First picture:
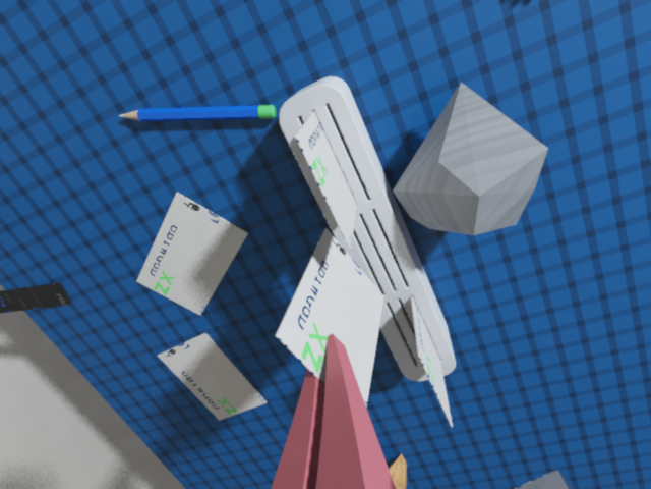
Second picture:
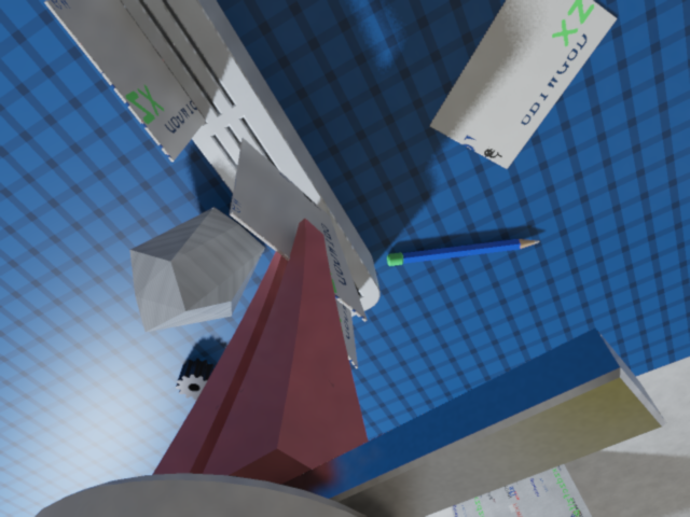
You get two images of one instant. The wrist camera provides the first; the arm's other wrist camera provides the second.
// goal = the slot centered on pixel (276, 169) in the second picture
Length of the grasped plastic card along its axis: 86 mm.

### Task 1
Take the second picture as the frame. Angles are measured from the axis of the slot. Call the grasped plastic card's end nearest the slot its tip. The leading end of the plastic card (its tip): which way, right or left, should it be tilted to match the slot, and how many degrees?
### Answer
Right, 5.2°

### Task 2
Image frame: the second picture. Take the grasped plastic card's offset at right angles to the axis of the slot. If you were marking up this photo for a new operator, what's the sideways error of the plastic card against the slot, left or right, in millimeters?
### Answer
Right, 6 mm

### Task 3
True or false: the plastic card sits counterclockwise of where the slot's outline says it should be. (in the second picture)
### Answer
True.

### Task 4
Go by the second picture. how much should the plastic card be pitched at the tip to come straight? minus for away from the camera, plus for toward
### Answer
+4.5°
